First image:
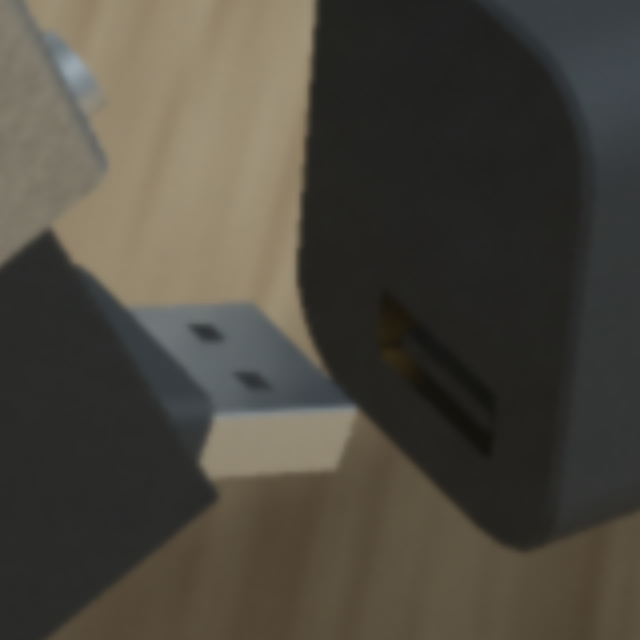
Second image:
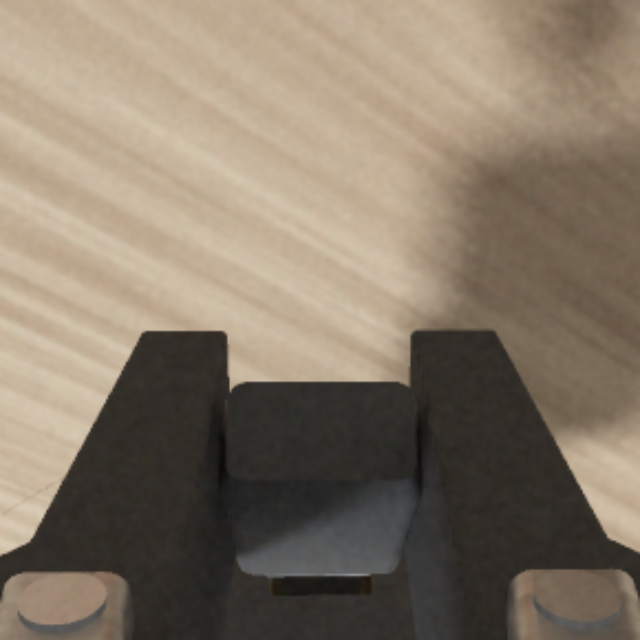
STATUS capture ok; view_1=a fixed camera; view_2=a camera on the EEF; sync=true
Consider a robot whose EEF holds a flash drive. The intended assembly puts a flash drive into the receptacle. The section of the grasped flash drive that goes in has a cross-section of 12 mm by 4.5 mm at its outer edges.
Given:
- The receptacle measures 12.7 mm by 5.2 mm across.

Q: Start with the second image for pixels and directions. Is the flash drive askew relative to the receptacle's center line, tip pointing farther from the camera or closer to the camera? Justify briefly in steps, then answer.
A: Tip at [317, 556]
30 mm back along its center line: [319, 484]
If it were straight, that would be at [316, 398]
The difference has a component of 78.1 px closer to the camera
At about 9.18 px/mm, that's 78.1 / 9.18 = 8.5 mm
Its tail end leans asin(8.5 / 30) = 16° that way, so its tip points farther from the camera
=> Farther

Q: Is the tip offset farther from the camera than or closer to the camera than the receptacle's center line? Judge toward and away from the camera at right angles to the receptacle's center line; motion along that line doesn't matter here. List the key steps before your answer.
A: The second image: tip at [317, 556], receptacle at [321, 575]
The first image: tip at [295, 384], receptacle at [435, 373]
Let g be the gap along the axis, d the offset away from the second image's camera, and s the offset to the right in the second image
s ≈ -0.4 mm
In the second image it looks 2.1 mm out along the axis: 0.46 g + 0.89 d = 2.1
In the first image it looks 8.1 mm out along the axis: 0.88 g + 0.33 d + 0.35 s = 8.1
Solving: g = 10.5 mm, d = -3.1 mm
=> Closer
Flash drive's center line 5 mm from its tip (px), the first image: [227, 388]
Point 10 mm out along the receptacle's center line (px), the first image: [297, 420]
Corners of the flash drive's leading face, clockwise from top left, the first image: [253, 299], [361, 407], [338, 471], [231, 362]
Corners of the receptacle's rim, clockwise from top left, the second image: [270, 556], [372, 556], [374, 594], [269, 595]
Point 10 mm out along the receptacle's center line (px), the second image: [321, 534]
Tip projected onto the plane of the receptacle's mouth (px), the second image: [318, 600]
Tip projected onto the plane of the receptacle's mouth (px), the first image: [443, 334]

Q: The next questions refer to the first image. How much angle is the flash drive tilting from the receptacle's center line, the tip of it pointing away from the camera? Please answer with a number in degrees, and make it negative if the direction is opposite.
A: +11
